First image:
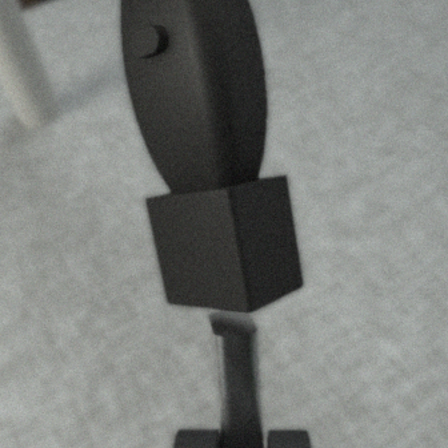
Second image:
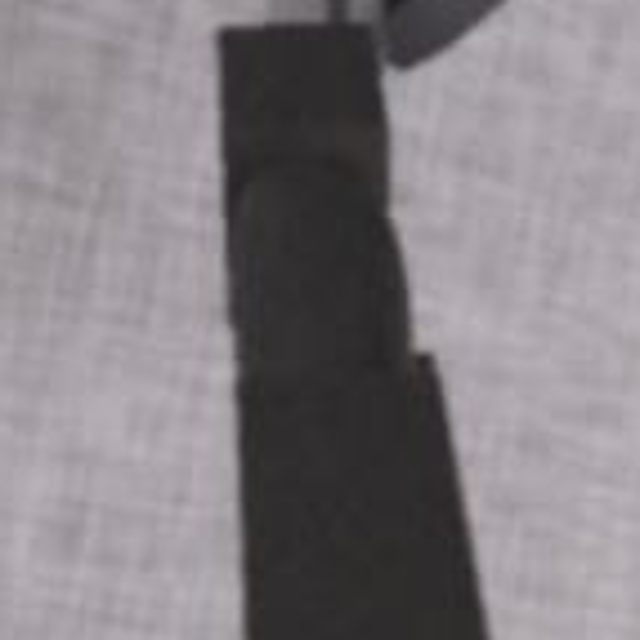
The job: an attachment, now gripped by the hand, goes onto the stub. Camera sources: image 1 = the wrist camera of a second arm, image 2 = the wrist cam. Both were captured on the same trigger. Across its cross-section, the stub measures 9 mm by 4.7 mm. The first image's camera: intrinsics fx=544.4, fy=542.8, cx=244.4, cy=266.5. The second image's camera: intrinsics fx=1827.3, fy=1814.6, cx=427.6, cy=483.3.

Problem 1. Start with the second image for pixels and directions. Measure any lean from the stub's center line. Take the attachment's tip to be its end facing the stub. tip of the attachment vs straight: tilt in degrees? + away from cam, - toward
-5°
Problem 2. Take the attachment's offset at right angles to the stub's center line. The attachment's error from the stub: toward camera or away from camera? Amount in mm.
Away from camera, 1 mm.
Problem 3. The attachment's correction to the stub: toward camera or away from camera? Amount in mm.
Toward camera, 1 mm.
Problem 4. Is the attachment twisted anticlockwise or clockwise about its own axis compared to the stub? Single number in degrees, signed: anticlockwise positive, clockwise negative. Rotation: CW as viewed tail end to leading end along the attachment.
39
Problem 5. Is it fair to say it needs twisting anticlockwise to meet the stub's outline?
No
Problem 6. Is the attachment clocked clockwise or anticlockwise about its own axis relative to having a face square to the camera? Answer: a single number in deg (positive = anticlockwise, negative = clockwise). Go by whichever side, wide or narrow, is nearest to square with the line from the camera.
-5
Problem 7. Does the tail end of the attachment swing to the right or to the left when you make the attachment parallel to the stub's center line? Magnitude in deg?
left, 5 degrees
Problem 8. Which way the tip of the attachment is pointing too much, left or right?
It points too much to the left.
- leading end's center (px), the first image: [234, 296]
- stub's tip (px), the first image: [231, 321]
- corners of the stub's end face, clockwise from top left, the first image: [206, 312], [246, 308], [260, 332], [214, 337]
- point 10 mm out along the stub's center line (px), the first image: [226, 232]
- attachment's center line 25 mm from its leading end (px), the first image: [191, 64]
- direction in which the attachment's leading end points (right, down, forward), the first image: [0.17, 0.96, 0.21]
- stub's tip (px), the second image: [320, 94]
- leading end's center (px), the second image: [295, 123]
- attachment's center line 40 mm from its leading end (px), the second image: [343, 569]
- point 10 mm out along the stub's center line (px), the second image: [318, 164]
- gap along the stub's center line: 2 mm
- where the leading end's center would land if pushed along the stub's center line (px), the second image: [296, 106]
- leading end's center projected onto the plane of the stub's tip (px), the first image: [235, 316]
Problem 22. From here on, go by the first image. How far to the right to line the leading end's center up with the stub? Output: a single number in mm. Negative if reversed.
0
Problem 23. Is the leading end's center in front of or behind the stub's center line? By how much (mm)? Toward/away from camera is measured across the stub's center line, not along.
behind, 2 mm
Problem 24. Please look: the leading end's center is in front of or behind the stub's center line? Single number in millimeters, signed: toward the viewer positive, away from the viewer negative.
-2
